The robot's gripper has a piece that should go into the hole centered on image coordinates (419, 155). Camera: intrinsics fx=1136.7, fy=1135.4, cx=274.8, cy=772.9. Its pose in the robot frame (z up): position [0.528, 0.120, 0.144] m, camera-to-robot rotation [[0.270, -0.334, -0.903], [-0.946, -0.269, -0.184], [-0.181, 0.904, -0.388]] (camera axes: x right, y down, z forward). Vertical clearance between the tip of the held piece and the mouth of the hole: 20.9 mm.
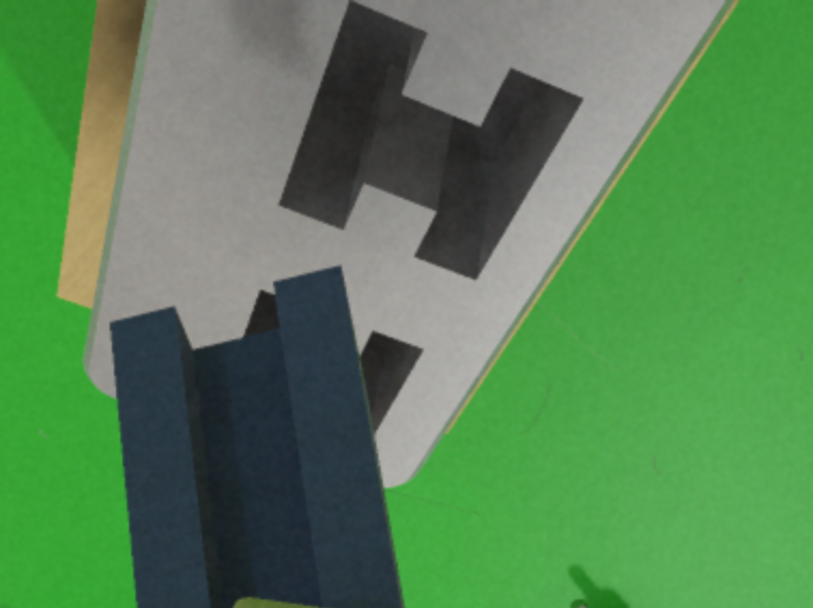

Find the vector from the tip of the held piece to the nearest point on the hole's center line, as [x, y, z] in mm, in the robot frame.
[12.7, -10.2, 0.0]
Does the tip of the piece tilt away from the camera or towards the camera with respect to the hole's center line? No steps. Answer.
towards
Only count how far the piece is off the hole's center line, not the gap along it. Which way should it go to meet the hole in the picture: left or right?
Right
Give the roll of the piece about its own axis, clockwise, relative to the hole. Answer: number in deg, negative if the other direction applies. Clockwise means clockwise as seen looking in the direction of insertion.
-27
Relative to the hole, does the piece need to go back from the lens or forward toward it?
Forward toward the lens, 11.1 mm.
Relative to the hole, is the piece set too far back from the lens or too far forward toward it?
Too far back from the lens, 11.1 mm.
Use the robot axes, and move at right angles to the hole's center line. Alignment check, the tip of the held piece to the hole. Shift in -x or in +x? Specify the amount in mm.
12.7 mm +x
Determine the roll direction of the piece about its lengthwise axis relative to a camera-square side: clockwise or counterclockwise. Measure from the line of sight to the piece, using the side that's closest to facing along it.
counterclockwise
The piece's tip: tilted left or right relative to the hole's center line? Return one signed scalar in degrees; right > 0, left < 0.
-18
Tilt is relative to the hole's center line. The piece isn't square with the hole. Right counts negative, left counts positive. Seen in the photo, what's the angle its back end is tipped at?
-18°
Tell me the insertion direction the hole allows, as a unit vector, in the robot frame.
[0.00, 0.00, -1.00]
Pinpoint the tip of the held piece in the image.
(249, 367)
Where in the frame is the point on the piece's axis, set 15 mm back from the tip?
(267, 497)
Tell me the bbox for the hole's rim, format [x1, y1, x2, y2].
[280, 10, 578, 273]
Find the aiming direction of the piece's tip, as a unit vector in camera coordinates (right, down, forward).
[-0.12, -0.94, 0.31]
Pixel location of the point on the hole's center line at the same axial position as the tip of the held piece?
(389, 313)
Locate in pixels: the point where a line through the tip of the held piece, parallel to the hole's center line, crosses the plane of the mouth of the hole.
(286, 218)
